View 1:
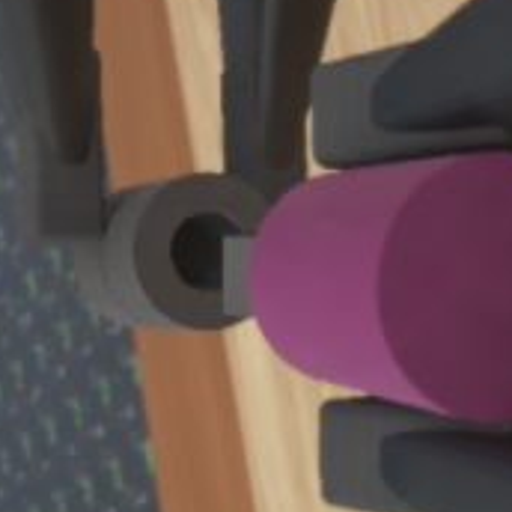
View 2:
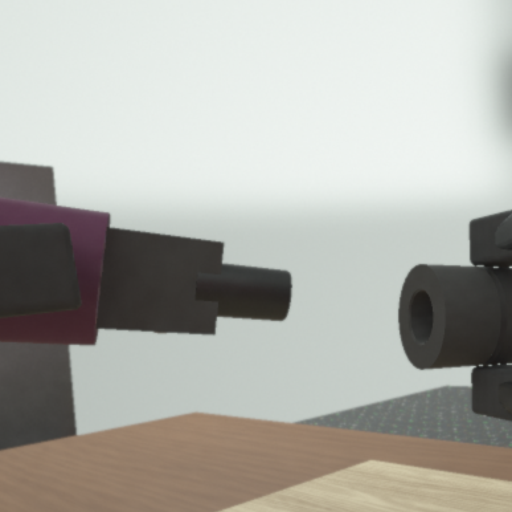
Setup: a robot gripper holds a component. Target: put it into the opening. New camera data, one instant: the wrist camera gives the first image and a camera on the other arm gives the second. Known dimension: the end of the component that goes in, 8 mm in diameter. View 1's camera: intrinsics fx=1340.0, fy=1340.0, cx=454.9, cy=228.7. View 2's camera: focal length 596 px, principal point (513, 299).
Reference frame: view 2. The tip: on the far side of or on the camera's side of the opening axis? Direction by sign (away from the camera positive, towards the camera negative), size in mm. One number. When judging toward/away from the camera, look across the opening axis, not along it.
2.8
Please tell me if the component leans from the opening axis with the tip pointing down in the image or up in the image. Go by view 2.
down
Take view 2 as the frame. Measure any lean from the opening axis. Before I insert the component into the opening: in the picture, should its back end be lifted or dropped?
Dropped
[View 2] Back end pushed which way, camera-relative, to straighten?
Toward the camera.
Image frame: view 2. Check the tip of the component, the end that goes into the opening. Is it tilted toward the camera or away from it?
Toward the camera
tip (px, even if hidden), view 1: (259, 271)
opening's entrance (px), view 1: (210, 251)
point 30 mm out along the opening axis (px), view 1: (328, 240)
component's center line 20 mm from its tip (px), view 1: (333, 276)
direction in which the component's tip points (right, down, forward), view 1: [-0.45, 0.01, 0.89]
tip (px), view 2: (286, 295)
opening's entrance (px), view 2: (420, 316)
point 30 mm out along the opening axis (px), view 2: (232, 319)
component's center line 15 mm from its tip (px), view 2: (177, 285)
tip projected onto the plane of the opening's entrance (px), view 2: (413, 296)
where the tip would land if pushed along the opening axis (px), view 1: (181, 275)
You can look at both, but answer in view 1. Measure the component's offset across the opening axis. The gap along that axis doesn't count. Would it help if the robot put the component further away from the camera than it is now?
Yes
